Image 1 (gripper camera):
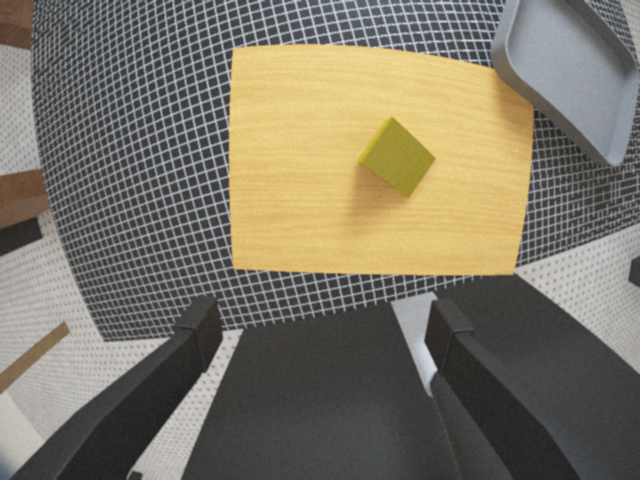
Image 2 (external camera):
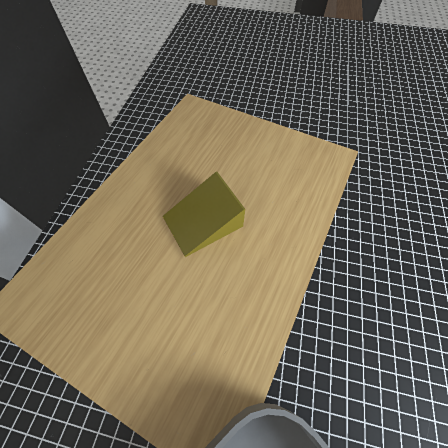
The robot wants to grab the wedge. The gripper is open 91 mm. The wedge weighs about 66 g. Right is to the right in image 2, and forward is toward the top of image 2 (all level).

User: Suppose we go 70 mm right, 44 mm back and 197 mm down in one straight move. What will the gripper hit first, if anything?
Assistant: The wedge
